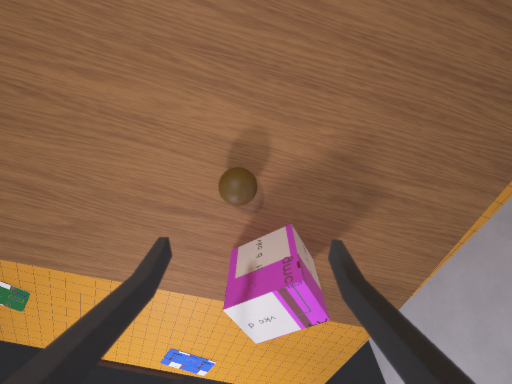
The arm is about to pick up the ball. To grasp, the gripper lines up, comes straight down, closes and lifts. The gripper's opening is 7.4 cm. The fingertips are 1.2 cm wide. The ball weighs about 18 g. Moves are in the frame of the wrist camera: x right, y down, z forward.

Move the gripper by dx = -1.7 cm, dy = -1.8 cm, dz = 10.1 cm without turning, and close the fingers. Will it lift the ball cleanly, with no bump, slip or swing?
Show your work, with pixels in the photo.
Open fingertips: (191, 200) and (275, 201)
Their height above the table: 4.6 cm
Way in: clear.
Between the pads: nothing. They close 0.7 cm short of it.
Answer: No.

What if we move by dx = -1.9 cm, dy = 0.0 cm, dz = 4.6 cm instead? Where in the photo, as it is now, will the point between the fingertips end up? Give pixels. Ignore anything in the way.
(222, 231)

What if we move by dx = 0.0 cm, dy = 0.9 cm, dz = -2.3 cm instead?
(248, 286)

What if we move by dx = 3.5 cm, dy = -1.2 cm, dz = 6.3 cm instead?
(300, 210)

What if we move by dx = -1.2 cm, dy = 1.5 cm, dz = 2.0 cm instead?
(228, 266)
